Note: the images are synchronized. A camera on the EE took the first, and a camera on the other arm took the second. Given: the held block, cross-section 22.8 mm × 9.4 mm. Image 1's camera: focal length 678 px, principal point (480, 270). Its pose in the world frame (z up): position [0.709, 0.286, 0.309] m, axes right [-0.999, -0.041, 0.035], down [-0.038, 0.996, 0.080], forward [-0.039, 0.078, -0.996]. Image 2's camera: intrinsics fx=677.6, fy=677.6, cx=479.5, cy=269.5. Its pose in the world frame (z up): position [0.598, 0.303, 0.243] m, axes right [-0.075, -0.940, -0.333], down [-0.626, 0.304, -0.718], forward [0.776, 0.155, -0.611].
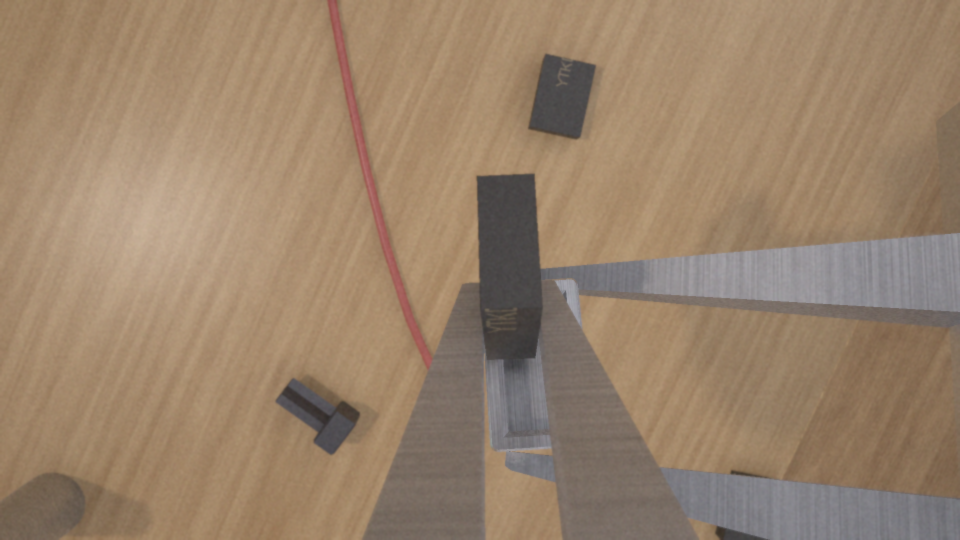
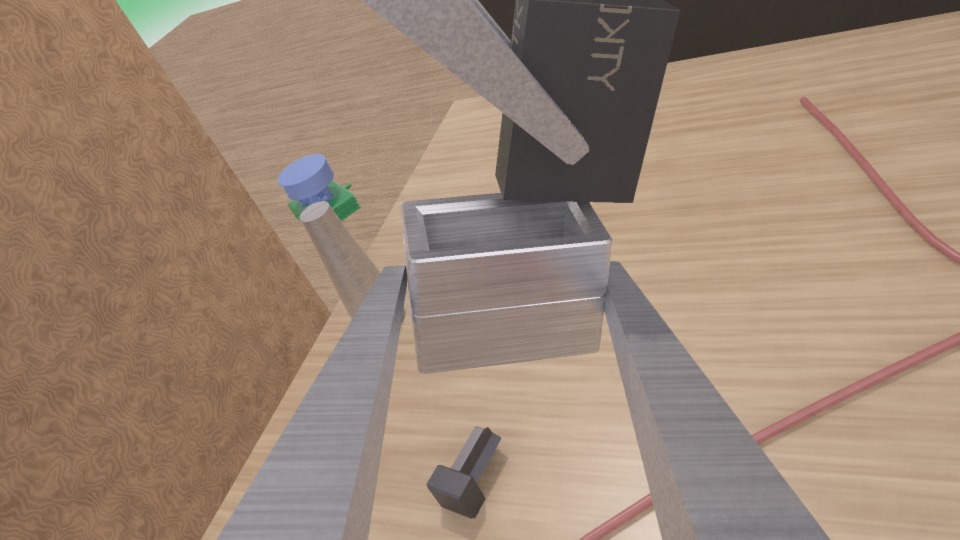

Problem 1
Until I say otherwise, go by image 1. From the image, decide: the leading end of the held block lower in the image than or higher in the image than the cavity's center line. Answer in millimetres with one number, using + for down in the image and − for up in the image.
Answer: -11
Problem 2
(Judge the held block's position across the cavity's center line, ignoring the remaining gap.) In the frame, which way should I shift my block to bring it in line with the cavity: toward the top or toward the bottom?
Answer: bottom
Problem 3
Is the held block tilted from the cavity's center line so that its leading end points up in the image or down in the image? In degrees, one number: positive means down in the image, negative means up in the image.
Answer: +6
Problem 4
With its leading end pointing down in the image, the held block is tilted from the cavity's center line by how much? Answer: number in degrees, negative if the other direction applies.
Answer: +6
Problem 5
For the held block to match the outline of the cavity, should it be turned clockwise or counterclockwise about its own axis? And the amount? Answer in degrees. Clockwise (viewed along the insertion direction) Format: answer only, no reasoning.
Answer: counterclockwise, 2°
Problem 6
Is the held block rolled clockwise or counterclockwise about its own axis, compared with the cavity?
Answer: clockwise
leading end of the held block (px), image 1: (508, 303)
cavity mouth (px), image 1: (535, 362)
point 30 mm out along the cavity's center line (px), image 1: (544, 338)
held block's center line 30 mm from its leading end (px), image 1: (508, 244)
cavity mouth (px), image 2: (501, 219)
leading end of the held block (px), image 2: (562, 189)
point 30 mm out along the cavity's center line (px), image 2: (503, 40)
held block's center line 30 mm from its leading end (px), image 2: (594, 11)
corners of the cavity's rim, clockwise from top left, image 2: (422, 208), (566, 195), (586, 231), (429, 246)
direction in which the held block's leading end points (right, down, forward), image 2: [-0.10, 0.83, 0.55]
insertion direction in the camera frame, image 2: [0.01, 0.82, 0.57]
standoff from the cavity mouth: 2 mm
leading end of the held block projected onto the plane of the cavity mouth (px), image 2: (561, 201)
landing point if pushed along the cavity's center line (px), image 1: (508, 305)
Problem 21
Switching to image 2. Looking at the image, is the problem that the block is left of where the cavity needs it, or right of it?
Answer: It's right of it.
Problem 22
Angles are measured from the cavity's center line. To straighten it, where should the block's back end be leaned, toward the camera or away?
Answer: It should be leaned toward the camera.
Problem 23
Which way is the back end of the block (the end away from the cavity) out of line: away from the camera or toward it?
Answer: Away from the camera
